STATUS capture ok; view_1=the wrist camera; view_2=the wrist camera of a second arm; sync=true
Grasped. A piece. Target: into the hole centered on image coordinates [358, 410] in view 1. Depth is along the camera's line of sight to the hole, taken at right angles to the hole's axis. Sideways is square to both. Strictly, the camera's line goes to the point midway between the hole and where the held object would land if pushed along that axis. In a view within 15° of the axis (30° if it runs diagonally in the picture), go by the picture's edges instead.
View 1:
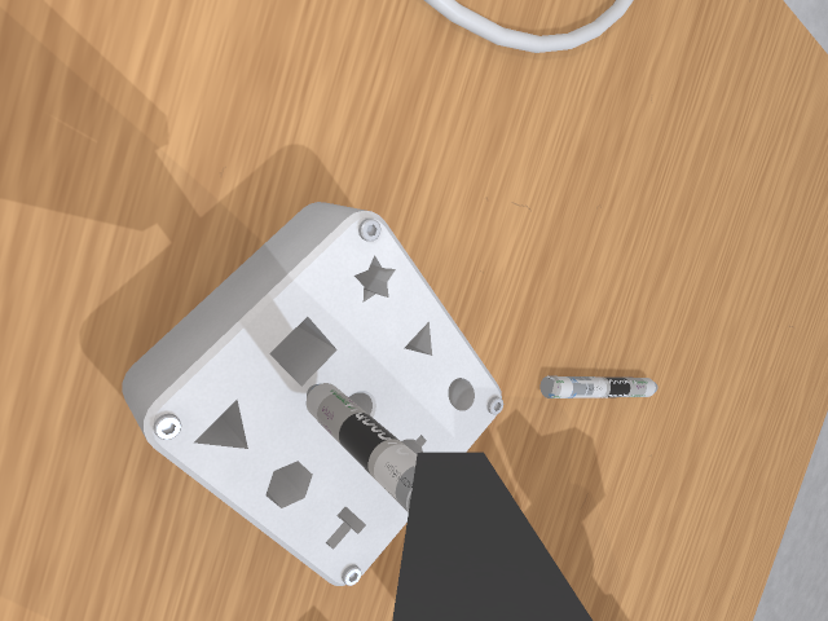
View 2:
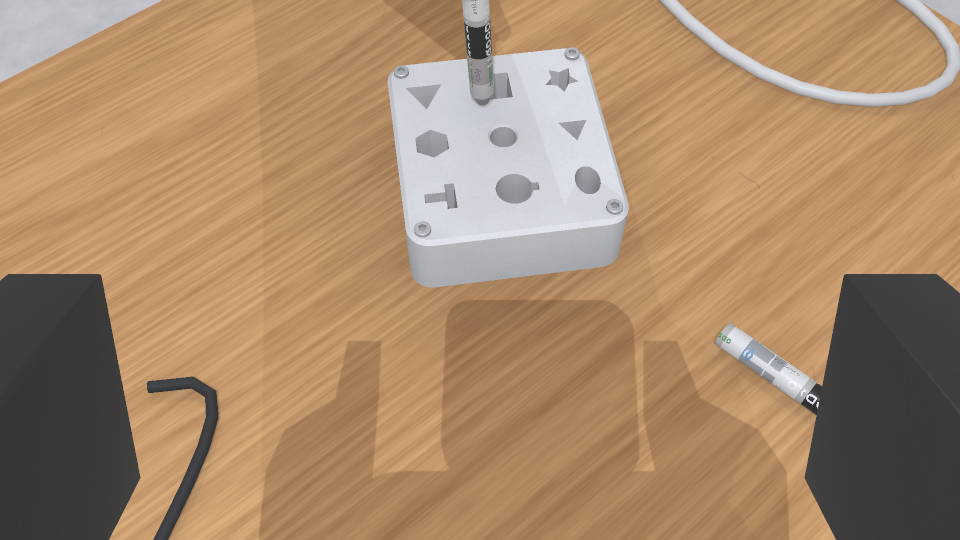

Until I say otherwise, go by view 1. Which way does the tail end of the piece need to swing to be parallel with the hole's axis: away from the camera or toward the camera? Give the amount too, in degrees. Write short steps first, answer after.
If it were straight, the piece would be seen about 33° from end-on
It's seen about 31° from end-on
Its tail end leans 33 - 31 = 2° toward the camera, so its tip points away from the camera
Answer: Away, 2°

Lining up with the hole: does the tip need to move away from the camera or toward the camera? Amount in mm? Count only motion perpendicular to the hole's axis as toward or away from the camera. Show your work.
View 1: tip at (315, 392), hole at (358, 410)
View 2: tip at (482, 101), hole at (503, 135)
Let g be the gap along the axis, d the offset away from view 1's camera, and s the offset downward in view 1
s ≈ 3.0 mm
In view 1 it looks -11.1 mm out along the axis: 0.6 g + 0.8 d - 0.01 s = -11.1
In view 2 it looks 12.0 mm out along the axis: 0.66 g - 0.71 d - 0.23 s = 12.0
Solving: g = 2.4 mm, d = -15.6 mm
Answer: Away, 15.6 mm

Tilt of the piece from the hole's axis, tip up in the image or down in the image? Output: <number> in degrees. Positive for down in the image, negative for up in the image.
-3
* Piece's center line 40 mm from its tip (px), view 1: (394, 465)
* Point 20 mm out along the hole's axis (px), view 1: (399, 440)
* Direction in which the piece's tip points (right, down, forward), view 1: [-0.51, -0.24, 0.83]
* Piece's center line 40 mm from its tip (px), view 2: (476, 12)
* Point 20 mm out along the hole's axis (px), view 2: (504, 95)
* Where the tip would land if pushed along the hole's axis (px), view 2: (482, 105)
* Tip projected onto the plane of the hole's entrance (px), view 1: (311, 389)
